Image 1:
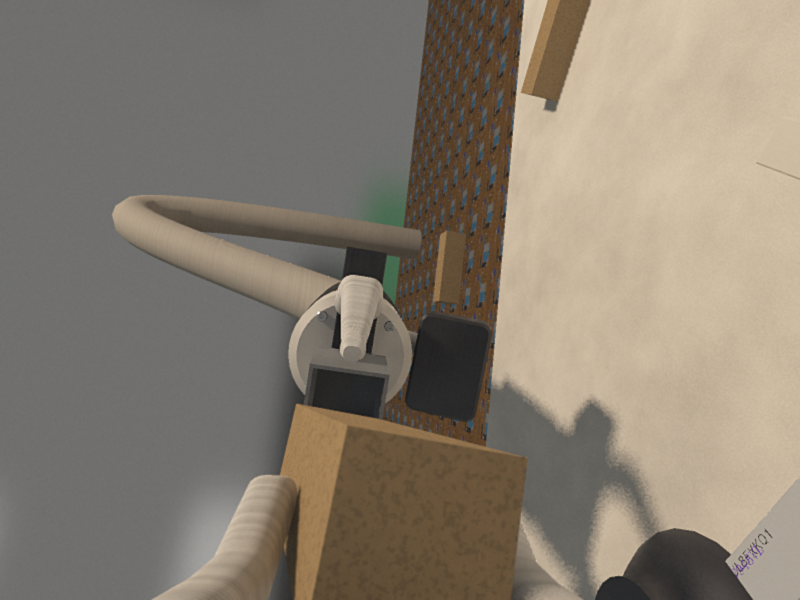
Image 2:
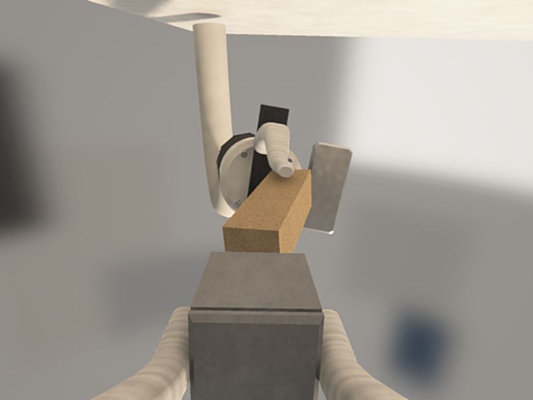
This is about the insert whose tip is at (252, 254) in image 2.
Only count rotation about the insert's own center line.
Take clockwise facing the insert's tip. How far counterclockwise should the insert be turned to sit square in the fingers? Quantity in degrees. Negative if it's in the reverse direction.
-9

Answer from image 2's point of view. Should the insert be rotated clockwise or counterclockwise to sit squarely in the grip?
clockwise

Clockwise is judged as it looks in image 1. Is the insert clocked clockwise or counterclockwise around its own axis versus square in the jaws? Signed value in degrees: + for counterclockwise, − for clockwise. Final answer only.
-9
